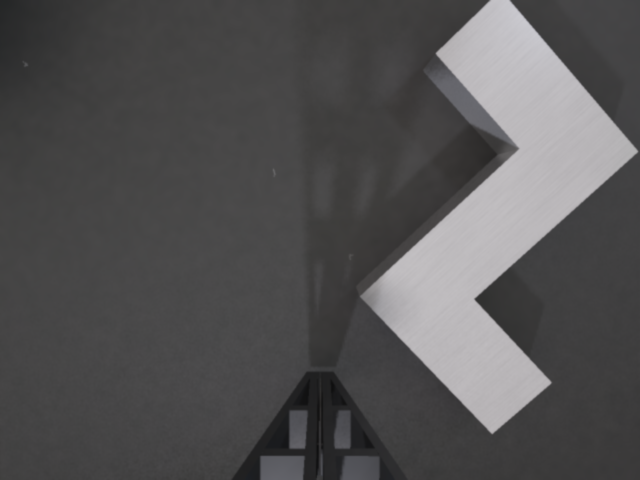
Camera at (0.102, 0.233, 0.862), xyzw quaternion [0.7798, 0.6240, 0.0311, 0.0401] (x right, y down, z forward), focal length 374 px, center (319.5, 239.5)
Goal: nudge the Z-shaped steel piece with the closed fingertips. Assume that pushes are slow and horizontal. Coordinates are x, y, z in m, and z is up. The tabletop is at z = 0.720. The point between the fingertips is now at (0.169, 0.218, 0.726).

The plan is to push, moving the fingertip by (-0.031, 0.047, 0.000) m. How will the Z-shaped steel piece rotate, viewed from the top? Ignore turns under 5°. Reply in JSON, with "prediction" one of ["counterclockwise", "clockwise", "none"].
{"prediction": "none"}

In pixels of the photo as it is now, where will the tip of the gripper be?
(425, 278)

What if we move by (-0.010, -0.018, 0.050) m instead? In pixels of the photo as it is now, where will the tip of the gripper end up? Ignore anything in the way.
(239, 455)

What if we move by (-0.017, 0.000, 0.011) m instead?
(309, 352)
